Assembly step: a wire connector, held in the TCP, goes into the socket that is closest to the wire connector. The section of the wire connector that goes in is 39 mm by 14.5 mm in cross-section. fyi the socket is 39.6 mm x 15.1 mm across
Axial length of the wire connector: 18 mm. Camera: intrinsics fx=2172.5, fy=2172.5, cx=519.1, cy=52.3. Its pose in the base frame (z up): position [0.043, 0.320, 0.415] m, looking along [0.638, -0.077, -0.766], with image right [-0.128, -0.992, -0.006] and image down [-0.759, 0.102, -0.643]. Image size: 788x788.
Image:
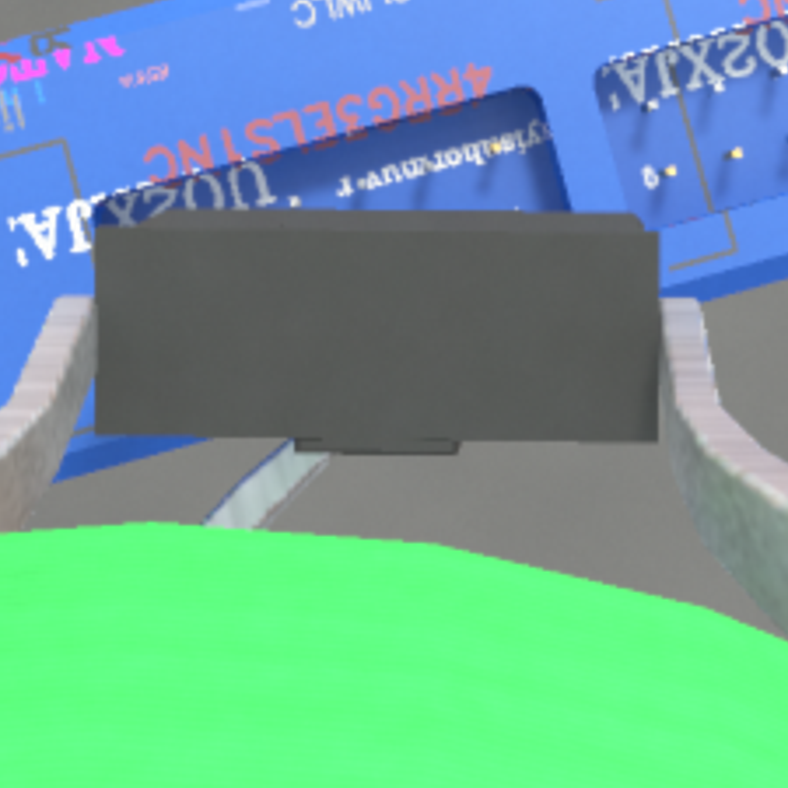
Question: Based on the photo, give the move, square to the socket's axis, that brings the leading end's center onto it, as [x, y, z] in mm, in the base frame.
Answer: [5.4, 4.5, 3.8]

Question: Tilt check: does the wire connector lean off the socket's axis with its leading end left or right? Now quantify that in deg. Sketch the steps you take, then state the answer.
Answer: Leading end at (399, 300)
10 mm back along its center line: (386, 318)
If it were straight, that would be at (401, 303)
The difference has a component of 14.5 px left
At about 13.32 px/mm, that's 14.5 / 13.32 = 1.1 mm
Its tail end leans asin(1.1 / 10) = 6° that way, so its leading end points right
So: right, 6 degrees

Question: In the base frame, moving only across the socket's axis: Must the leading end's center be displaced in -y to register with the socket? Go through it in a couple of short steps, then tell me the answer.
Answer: Move right ≈ -5.2 mm, along [-0.09, -0.99, -0.06]
Move down in the image ≈ -6.0 mm, along [-0.81, 0.11, -0.57]
y: -5.2 × -0.99 + -6.0 × 0.11 = 4.5 mm
So: no

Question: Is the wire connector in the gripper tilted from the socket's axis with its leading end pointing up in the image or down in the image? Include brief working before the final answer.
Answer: Leading end at (399, 300)
10 mm back along its center line: (386, 318)
If it were straight, that would be at (401, 303)
The difference has a component of 15.8 px down in the image
At about 13.39 px/mm, that's 15.8 / 13.39 = 1.2 mm
Its tail end leans asin(1.2 / 10) = 7° that way, so its leading end points up in the image
So: up

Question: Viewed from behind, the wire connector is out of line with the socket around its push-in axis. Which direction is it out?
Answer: Clockwise

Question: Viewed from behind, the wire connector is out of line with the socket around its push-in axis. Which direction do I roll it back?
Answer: Counterclockwise

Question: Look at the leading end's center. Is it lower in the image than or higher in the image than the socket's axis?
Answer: lower

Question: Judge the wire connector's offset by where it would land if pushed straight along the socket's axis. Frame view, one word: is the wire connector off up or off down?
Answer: down

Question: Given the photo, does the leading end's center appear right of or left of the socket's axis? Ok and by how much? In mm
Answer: right, 5.2 mm

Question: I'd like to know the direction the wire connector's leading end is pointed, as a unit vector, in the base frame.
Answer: [0.65, -0.12, -0.75]

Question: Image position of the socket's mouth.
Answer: (336, 225)

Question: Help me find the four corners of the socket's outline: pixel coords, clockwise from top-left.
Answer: (87, 201), (537, 80), (583, 250), (131, 374)

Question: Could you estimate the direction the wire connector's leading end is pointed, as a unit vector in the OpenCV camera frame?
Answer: [0.04, -0.03, 1.00]

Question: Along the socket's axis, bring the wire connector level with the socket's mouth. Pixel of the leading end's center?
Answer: (397, 297)
